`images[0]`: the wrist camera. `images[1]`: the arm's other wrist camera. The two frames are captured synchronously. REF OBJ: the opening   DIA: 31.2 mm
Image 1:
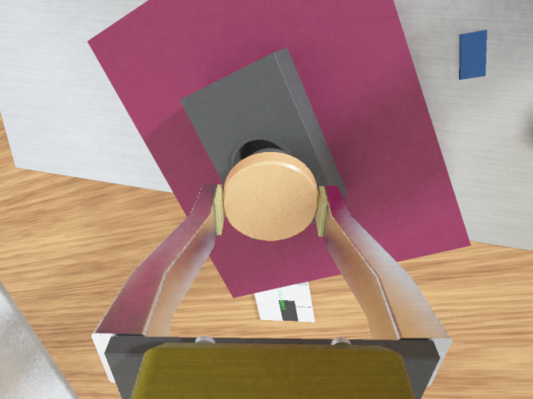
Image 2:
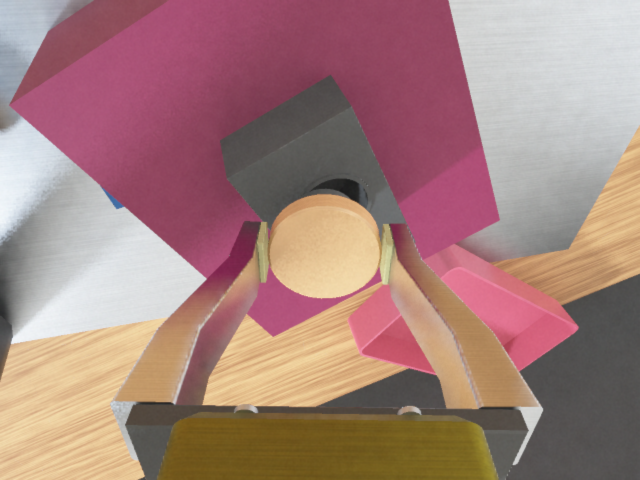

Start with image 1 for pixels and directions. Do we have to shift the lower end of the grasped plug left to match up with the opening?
yes
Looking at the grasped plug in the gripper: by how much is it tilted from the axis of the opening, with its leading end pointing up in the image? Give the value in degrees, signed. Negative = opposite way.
9
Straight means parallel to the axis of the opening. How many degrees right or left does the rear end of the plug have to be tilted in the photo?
15° left.
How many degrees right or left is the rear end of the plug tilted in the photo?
15° right.
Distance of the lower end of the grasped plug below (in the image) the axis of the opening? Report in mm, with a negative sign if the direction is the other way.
0
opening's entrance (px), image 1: (261,168)
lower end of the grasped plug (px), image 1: (270,173)
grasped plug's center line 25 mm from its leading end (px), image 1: (270,201)
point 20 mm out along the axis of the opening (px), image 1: (250,183)
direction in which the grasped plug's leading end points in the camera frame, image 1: [0.00, -0.57, 0.82]
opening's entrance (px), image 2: (334,207)
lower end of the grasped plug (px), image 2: (324,218)
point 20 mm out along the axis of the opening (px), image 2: (347,238)
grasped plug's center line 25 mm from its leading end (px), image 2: (324,252)
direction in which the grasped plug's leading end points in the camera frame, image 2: [0.00, -0.57, 0.82]
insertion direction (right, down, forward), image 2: [-0.25, -0.66, 0.71]
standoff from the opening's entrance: 6 mm
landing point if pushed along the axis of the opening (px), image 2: (320,210)
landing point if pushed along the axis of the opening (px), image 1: (273,169)
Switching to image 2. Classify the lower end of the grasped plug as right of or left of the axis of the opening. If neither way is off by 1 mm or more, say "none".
left
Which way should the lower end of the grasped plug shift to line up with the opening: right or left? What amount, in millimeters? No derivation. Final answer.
right, 6 mm
